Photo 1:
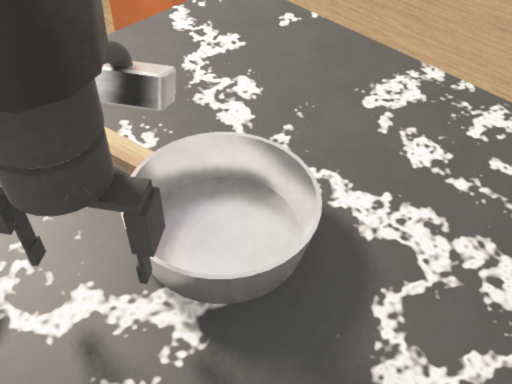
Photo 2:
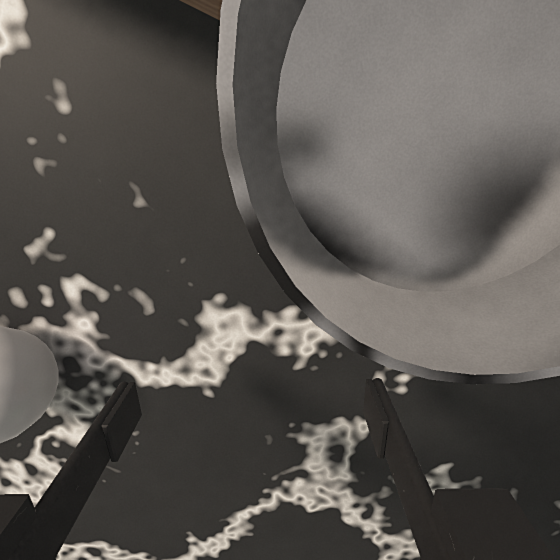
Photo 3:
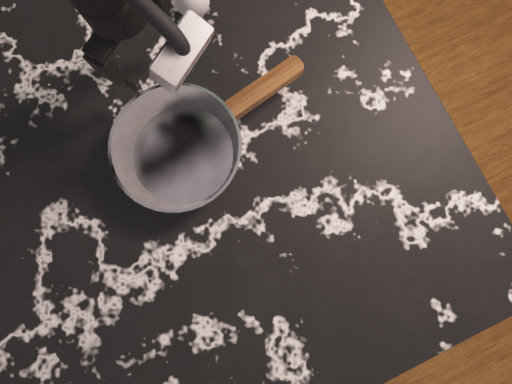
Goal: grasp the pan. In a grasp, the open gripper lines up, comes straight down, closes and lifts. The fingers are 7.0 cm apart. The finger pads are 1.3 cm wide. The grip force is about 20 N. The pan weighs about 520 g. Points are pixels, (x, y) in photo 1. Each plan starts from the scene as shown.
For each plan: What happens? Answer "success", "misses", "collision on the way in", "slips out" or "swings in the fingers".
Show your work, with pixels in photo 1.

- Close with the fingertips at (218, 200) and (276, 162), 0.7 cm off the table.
Way in: clear.
The fingers overlap it by 3.9 cm from their tips.
Width at the pads: 1.7 cm
Once gripped, the pads press on it about 25° from head-on.
Weight: about 520 g
Center of mass: (216, 217), 6.9 cm horizontally from the middle of where it's gripped
That's more twist than the pads can resist.
Answer: swings in the fingers

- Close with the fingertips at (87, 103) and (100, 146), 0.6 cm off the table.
Way in: a finger hits the pan at (86, 117).
Answer: collision on the way in
